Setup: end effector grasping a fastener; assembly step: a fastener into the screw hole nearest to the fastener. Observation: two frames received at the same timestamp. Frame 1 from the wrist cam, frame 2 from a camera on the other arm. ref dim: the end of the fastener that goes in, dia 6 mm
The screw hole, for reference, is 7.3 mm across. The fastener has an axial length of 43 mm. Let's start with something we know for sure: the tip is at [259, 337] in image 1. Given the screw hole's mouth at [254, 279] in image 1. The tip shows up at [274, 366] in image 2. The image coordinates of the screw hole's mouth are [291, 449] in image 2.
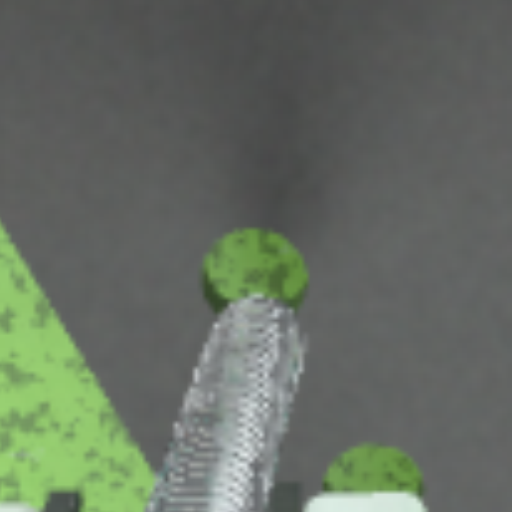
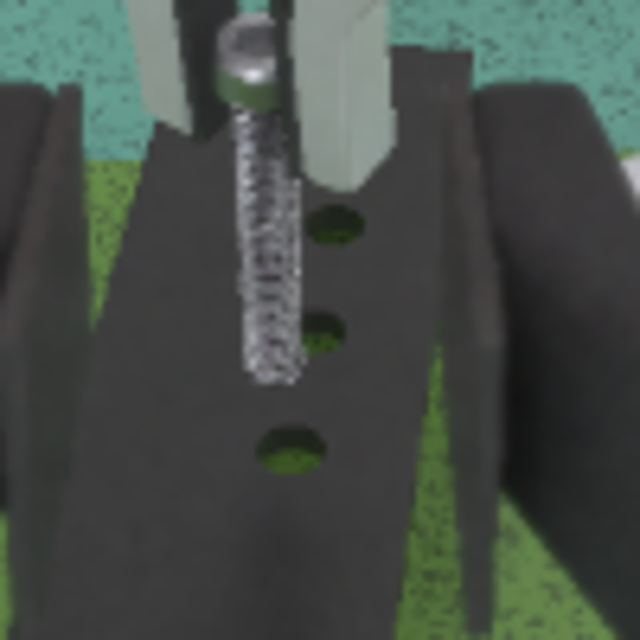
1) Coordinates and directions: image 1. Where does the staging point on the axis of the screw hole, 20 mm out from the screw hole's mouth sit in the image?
[232, 394]
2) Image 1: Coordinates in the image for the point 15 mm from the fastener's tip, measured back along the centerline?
[231, 428]
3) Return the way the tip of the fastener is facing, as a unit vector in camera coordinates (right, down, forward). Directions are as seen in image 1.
[0.01, -0.38, 0.93]
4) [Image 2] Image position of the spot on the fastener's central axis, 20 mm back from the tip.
[268, 227]
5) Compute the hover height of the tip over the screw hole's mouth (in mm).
12
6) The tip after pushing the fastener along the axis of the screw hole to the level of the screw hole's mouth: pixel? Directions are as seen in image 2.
[279, 448]
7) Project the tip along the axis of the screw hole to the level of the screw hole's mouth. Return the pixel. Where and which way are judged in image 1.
[271, 272]
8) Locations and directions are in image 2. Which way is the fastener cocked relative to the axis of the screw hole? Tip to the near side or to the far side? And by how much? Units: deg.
3° to the far side
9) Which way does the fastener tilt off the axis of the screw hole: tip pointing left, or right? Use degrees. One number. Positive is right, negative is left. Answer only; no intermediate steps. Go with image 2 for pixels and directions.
-1
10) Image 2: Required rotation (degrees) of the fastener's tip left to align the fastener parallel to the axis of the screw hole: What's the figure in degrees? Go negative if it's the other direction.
-1
